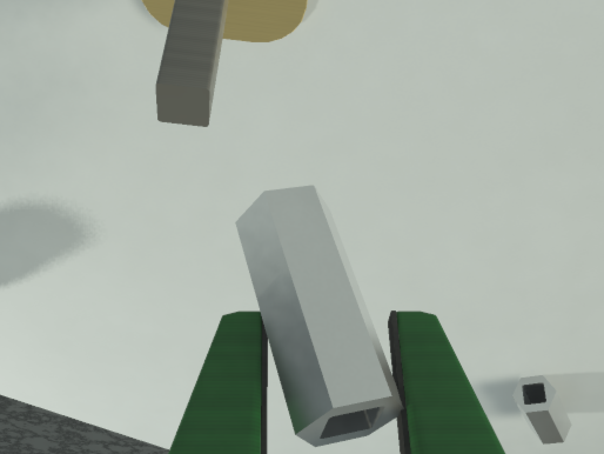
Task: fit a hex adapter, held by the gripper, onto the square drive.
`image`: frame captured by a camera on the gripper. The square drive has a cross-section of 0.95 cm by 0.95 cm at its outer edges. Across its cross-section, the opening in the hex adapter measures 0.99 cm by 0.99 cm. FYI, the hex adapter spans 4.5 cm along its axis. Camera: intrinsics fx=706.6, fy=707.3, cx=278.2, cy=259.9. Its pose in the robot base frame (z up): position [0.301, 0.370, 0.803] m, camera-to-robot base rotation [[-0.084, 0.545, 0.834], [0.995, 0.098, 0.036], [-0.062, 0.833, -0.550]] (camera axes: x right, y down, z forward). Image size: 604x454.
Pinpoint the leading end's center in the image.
(283, 214)
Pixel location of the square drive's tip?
(182, 105)
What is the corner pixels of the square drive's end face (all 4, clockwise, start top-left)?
(155, 82), (209, 89), (208, 127), (157, 121)
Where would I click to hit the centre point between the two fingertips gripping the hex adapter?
(328, 316)
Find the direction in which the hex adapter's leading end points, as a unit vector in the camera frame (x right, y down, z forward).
[-0.25, -0.81, 0.53]
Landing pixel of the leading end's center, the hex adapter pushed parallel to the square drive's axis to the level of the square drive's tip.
(284, 192)
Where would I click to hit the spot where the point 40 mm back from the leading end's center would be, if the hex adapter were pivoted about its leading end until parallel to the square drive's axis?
(269, 401)
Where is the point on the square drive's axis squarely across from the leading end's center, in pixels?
(178, 129)
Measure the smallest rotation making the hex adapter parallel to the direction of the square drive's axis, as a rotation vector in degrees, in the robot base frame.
[18, 1, 0]
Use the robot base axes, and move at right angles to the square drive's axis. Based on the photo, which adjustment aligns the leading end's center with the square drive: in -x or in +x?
-x
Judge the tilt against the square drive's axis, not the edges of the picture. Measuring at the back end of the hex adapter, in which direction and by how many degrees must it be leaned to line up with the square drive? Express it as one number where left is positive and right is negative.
+18°
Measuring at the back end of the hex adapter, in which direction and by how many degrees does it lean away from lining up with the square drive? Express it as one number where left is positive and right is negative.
-18°
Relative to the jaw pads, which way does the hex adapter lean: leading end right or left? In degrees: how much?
Left, 15°
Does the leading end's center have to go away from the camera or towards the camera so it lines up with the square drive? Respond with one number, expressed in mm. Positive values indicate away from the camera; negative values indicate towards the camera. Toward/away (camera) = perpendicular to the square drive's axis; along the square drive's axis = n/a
-20.7
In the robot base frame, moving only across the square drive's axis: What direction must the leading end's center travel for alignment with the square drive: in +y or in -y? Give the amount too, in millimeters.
-y, 20.4 mm
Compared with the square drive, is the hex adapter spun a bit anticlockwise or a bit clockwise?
clockwise
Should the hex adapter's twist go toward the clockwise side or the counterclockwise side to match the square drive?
counterclockwise
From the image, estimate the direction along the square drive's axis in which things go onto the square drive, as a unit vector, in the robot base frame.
[0.00, 0.00, -1.00]
